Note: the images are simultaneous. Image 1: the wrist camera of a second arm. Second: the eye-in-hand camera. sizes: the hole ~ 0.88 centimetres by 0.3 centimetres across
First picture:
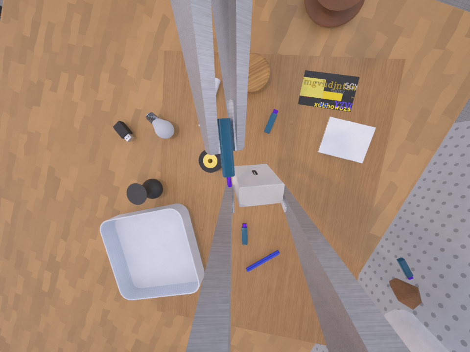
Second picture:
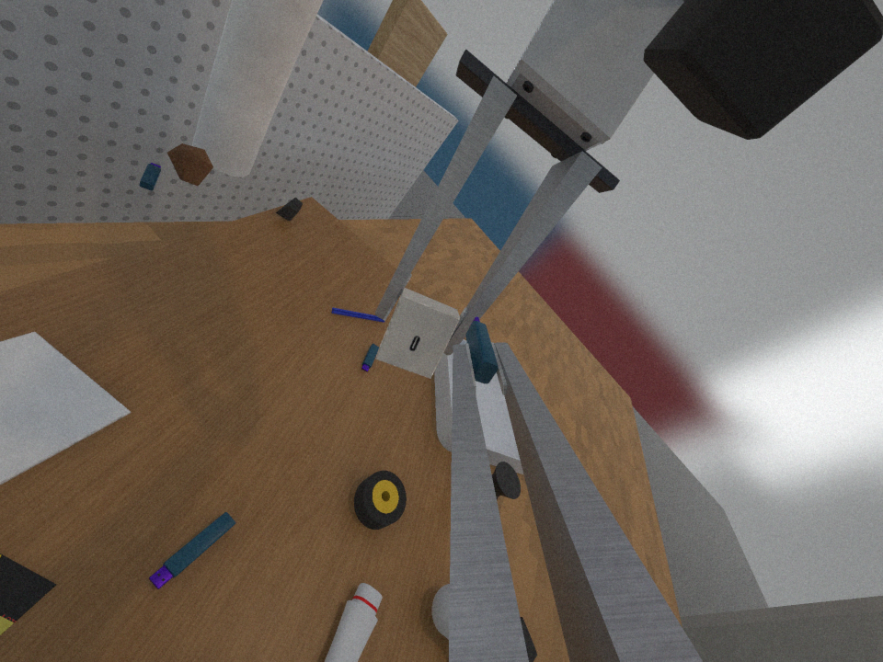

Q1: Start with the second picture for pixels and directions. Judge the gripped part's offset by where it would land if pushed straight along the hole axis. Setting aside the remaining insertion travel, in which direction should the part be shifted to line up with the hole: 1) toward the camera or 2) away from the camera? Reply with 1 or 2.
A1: 2
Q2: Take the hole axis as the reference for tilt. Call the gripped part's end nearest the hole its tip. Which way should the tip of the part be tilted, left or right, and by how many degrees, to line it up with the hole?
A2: Left, 3 degrees
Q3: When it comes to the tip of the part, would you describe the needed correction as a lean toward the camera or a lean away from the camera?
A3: Away
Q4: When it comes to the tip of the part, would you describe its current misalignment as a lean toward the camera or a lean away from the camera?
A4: Toward
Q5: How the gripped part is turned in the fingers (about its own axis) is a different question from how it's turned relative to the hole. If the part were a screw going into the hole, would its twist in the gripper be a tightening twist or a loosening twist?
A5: It would be a tightening twist of 26 degrees.
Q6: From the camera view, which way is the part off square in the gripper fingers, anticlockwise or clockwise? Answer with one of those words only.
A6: clockwise
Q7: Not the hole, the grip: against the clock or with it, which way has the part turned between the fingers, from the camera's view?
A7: with
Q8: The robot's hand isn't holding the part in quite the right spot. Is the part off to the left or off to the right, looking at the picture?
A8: It's off to the right.
